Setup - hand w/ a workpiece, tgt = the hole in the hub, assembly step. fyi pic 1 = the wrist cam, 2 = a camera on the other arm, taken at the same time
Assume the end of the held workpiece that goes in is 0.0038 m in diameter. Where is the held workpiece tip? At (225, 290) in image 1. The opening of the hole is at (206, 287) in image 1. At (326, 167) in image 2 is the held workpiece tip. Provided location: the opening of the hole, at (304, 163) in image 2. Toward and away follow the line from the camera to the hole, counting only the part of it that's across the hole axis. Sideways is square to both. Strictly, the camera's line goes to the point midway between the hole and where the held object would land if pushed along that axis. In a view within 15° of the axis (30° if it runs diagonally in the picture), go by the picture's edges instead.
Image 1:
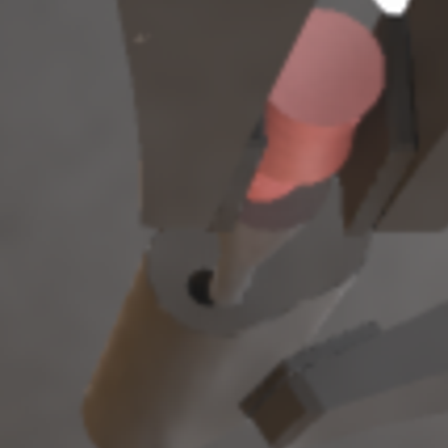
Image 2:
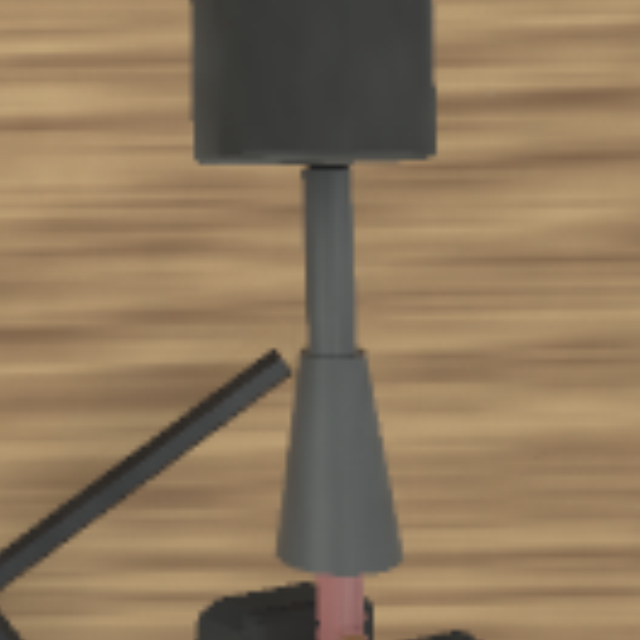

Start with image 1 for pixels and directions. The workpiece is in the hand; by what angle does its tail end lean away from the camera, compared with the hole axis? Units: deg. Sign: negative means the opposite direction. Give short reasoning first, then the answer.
If it were straight, the workpiece would be seen about 28° from end-on
It's seen about 21° from end-on
Its tail end leans 28 - 21 = 7° towards the camera, so its tip points away from the camera
Final answer: -7
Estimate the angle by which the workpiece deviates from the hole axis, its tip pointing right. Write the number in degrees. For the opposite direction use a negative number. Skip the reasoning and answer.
2
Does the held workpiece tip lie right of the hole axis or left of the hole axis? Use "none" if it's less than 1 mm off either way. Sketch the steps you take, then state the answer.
Tip at (225, 290), hole at (206, 287)
Gap along the axis ≈ 0.3 mm
Pushed straight in, it lands at (225, 292)
Its miss has a component of 18.4 px right
Scale that way ≈ 9.4 px/mm
Offset = 18.4 / 9.4 = 2.0 mm
Final answer: right
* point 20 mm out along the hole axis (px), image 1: (252, 200)
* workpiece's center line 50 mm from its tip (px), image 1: (315, 79)
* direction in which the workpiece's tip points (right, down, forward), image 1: [0.01, 0.28, 0.96]
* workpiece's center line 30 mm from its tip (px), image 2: (338, 549)
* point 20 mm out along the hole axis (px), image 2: (311, 423)
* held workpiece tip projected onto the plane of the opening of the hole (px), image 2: (326, 162)
